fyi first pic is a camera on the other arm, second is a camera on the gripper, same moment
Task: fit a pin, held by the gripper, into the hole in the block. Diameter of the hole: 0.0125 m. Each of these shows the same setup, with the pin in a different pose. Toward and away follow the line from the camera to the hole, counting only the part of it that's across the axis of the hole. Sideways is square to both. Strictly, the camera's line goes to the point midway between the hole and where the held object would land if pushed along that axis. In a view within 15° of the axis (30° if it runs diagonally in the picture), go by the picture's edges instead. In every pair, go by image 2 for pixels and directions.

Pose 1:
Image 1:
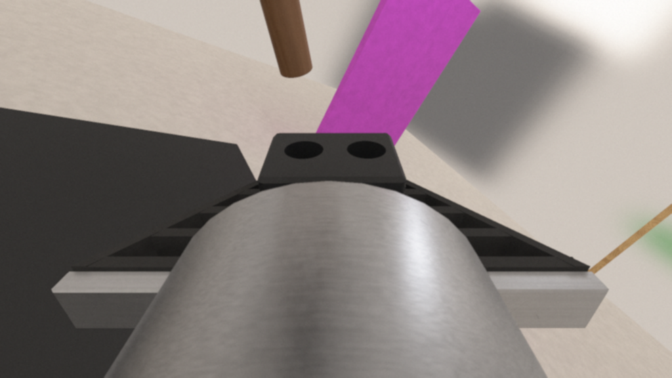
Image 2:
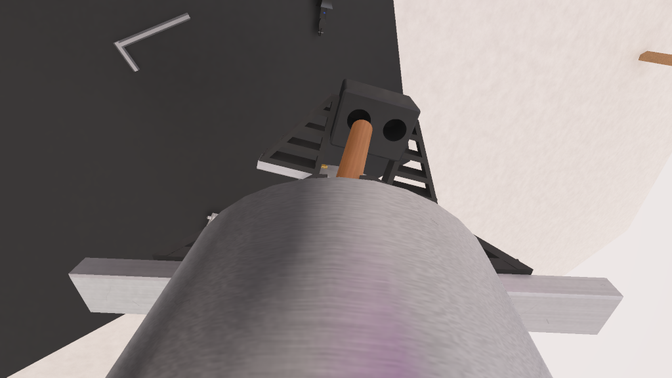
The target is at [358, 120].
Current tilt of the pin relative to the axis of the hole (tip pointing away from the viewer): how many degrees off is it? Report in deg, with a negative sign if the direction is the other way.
-9

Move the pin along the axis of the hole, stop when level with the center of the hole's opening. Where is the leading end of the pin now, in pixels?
[359, 113]

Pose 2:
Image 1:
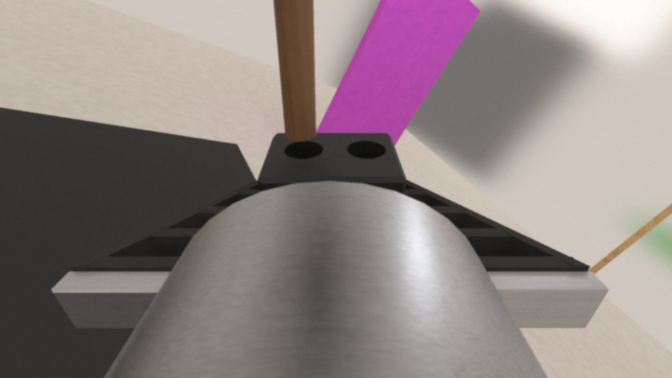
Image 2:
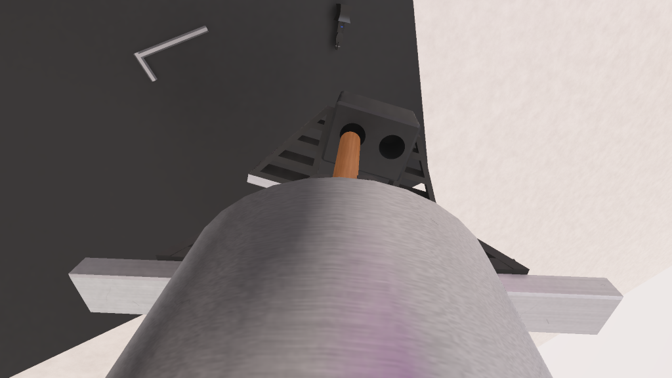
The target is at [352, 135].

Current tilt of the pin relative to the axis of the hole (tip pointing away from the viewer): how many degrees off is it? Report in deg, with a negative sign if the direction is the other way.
-4

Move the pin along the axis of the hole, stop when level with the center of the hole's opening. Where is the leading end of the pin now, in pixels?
[350, 137]

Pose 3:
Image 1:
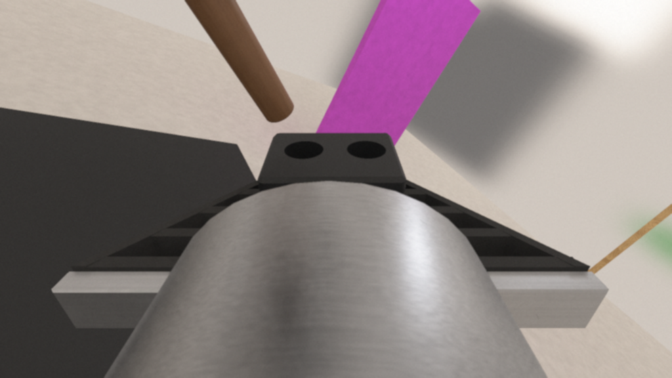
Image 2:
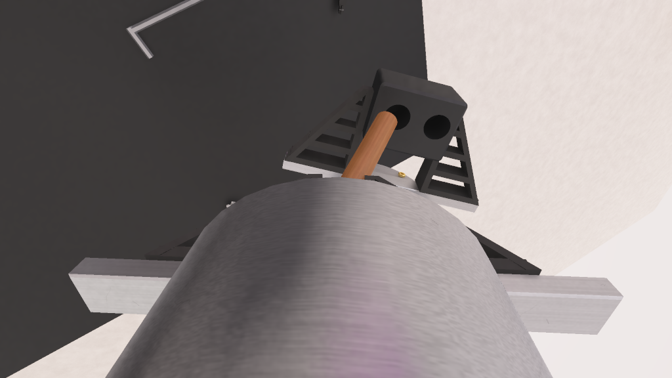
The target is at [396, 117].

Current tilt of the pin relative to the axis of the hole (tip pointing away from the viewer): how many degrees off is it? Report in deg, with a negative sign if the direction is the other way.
-9

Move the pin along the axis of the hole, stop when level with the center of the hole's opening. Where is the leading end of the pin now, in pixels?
[384, 110]

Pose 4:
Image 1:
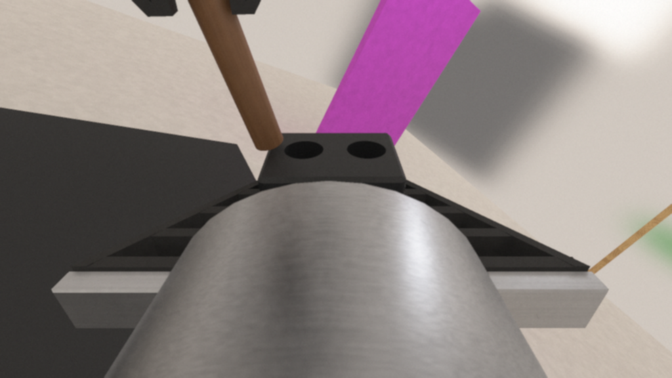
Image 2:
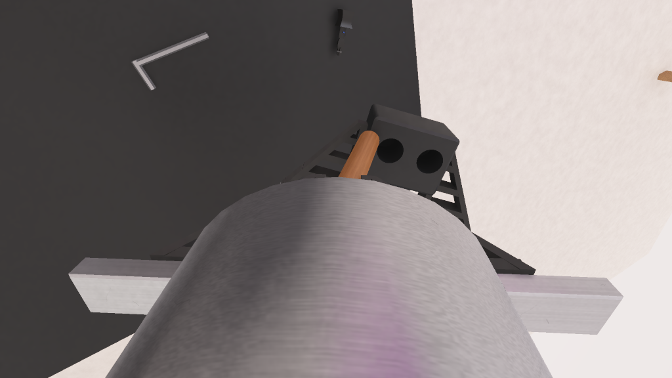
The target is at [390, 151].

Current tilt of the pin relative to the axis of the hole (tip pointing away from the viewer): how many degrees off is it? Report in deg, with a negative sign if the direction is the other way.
-2

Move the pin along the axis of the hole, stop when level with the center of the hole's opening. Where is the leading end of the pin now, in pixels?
[369, 139]

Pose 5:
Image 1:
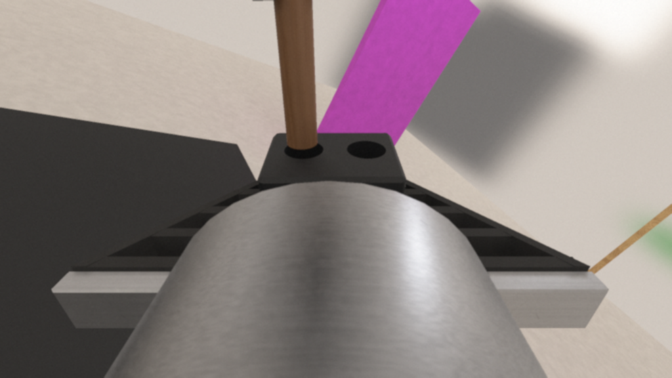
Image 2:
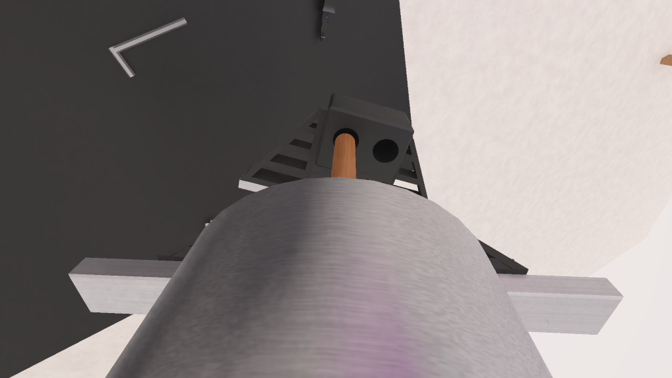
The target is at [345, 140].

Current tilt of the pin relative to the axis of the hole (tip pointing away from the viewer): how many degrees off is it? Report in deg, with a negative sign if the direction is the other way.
0

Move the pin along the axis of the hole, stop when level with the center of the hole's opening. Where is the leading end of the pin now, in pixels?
[345, 140]
